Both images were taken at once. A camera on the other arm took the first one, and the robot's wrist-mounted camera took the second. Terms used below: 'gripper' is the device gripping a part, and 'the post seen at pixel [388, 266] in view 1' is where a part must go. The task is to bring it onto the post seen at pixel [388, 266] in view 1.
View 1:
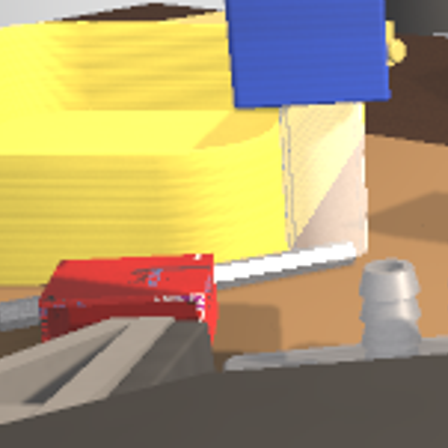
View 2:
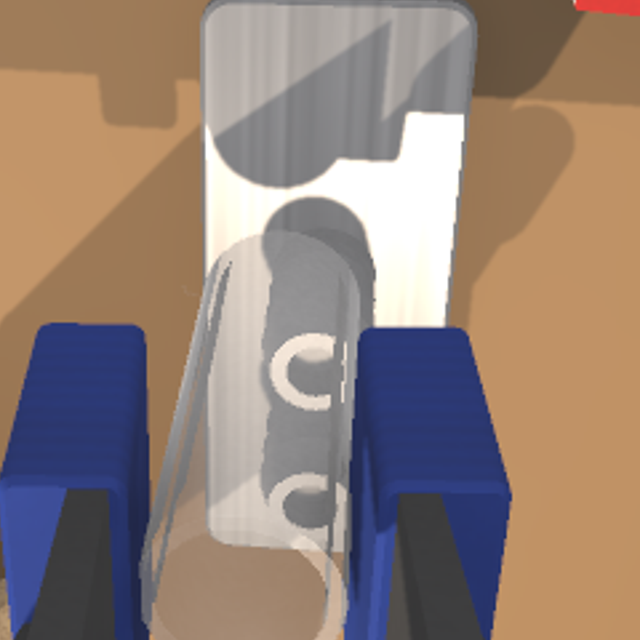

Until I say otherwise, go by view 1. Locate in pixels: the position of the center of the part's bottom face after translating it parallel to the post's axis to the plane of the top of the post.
x=329, y=276

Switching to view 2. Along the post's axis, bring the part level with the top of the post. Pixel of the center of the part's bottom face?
x=285, y=273

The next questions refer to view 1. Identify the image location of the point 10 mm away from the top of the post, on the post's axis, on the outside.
x=386, y=217

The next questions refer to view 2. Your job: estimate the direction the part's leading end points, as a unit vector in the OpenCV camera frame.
[0.12, -0.55, 0.83]

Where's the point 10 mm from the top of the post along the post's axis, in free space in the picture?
x=310, y=428

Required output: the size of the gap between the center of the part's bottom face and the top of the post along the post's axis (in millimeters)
5.2

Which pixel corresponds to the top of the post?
x=315, y=372

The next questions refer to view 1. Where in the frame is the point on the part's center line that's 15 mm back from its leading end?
x=324, y=173

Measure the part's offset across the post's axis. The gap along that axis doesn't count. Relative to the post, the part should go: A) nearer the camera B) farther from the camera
B

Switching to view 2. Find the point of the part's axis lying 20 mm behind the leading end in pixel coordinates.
x=265, y=418

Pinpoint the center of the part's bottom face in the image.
x=281, y=299

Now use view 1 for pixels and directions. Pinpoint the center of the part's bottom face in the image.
x=328, y=250

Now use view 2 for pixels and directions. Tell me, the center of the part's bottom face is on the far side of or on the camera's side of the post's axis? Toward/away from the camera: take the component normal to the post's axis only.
Camera's side

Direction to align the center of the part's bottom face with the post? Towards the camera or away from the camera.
Away
